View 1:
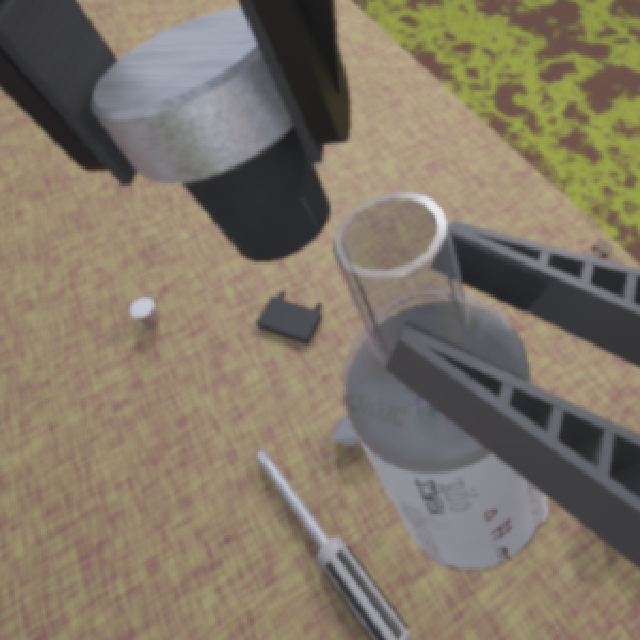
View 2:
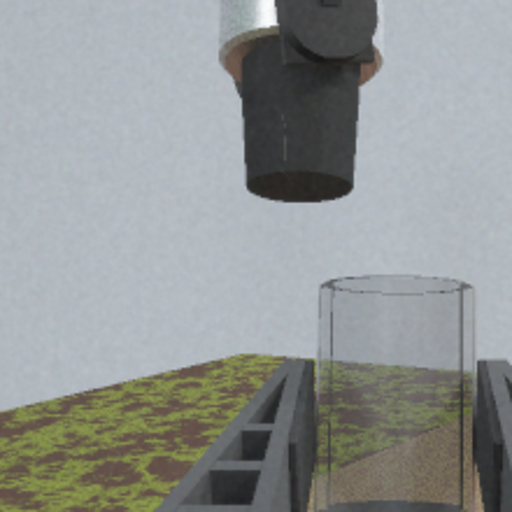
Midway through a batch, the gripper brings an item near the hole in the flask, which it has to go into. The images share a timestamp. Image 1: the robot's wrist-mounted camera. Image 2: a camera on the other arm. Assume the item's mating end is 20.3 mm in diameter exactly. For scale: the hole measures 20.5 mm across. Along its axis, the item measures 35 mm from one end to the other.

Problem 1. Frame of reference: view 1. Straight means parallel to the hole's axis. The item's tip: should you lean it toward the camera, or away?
away
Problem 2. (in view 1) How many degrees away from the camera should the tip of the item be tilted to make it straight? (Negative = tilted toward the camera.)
2°
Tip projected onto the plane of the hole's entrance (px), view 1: (313, 286)
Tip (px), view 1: (283, 223)
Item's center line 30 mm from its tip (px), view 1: (198, 81)
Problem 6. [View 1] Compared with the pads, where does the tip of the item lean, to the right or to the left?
Right
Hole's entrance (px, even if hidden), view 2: (397, 285)
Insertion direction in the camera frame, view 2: [-0.01, 0.99, -0.15]
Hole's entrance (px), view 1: (389, 231)
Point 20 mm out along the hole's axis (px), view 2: (398, 160)
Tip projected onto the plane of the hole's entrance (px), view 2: (297, 291)
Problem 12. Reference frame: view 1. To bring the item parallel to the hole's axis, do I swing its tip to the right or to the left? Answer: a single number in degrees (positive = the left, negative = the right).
+4
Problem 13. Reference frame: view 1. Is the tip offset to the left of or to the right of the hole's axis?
Left
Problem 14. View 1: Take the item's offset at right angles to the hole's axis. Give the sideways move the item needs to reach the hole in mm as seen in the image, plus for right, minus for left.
+18.1 mm
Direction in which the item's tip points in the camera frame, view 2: [0.01, 0.97, -0.23]
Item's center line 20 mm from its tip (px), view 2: (301, 77)
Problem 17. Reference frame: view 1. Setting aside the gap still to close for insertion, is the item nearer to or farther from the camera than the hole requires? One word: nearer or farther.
nearer
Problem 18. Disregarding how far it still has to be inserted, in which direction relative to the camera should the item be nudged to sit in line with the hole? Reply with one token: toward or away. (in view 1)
away
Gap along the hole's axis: 17.5 mm
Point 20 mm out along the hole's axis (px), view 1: (365, 157)
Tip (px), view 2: (299, 187)
